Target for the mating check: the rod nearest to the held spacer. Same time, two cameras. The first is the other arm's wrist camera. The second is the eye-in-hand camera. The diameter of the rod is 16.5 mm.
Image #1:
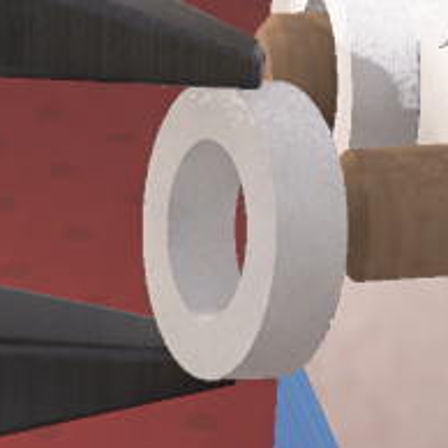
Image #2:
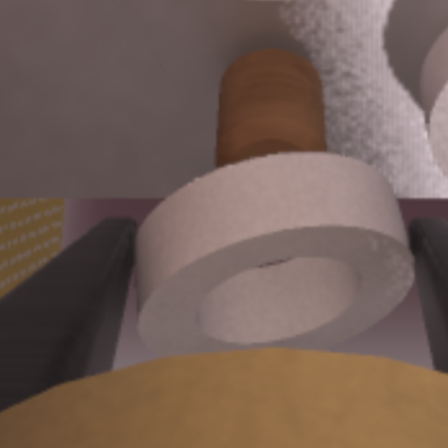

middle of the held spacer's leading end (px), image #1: (275, 229)
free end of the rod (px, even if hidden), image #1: (335, 216)
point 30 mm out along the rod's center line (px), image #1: (93, 231)
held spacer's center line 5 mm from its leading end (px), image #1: (238, 229)
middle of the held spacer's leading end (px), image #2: (267, 227)
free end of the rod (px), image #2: (271, 171)
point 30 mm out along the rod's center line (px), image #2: (270, 395)
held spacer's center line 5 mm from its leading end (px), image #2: (273, 265)
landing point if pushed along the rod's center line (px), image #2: (267, 178)
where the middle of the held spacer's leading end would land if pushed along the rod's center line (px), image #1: (337, 225)
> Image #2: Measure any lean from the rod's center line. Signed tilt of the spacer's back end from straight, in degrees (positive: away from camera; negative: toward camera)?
+12.0°
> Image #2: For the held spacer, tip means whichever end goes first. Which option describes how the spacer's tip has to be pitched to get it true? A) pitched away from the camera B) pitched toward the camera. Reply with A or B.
A
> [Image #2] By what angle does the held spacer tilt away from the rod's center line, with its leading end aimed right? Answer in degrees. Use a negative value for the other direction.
-10.4
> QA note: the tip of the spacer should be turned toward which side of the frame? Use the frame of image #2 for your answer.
Right
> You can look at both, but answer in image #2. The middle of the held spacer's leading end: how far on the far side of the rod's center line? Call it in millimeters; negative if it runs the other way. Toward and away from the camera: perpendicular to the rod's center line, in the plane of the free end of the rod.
1.4
